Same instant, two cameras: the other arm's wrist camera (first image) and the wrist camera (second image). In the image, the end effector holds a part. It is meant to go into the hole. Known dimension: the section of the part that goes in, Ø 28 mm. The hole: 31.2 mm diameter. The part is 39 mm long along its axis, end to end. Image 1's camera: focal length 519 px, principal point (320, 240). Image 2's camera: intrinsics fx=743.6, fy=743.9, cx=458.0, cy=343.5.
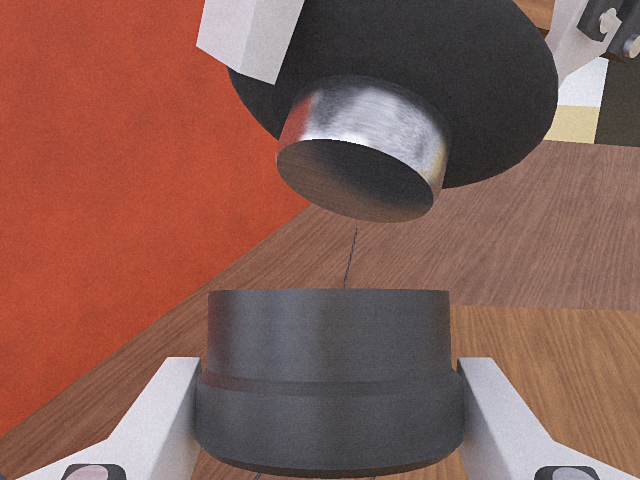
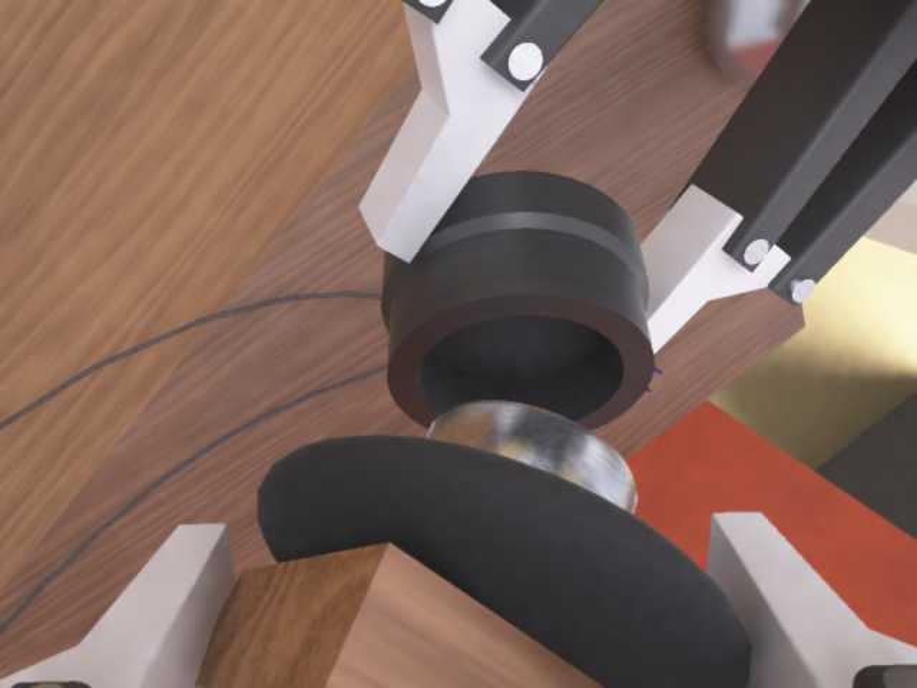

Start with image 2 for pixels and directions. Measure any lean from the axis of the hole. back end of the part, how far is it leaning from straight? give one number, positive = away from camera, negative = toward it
-3°

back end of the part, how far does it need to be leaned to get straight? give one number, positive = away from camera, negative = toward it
+3°

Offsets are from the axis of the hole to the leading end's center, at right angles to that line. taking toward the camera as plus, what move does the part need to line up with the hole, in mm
-6.3 mm

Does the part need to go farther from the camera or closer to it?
Farther from the camera, by 6.3 mm.

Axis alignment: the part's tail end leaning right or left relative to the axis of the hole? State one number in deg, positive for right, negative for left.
-21

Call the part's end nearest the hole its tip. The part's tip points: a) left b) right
b
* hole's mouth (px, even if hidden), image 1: (328, 292)
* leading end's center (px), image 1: (353, 185)
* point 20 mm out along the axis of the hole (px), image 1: (328, 177)
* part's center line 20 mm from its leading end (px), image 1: (382, 88)
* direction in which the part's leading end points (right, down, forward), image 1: [-0.28, 0.90, -0.34]
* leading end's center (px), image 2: (531, 463)
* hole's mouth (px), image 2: (519, 380)
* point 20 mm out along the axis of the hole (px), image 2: (529, 503)
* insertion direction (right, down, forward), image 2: [-0.01, -0.80, 0.60]
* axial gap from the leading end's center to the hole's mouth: 17.3 mm
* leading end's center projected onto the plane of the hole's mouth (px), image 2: (522, 355)
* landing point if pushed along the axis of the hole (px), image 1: (353, 291)

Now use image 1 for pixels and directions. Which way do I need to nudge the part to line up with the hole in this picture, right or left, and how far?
Left, 4.2 mm

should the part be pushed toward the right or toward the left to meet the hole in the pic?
toward the left
